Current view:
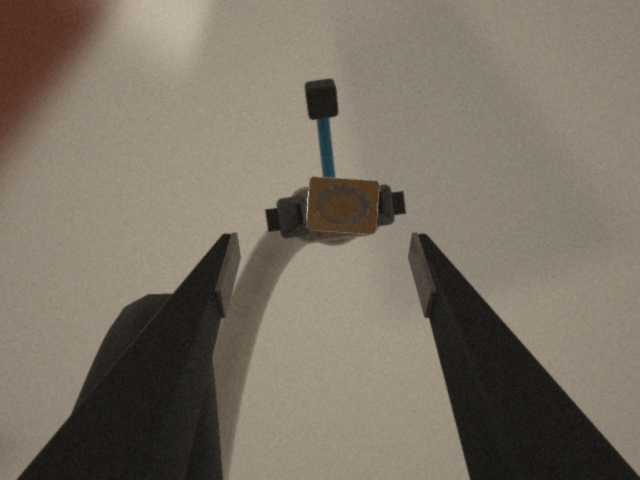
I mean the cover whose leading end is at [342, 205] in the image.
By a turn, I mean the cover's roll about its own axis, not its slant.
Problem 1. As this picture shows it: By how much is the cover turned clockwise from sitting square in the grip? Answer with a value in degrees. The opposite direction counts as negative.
11
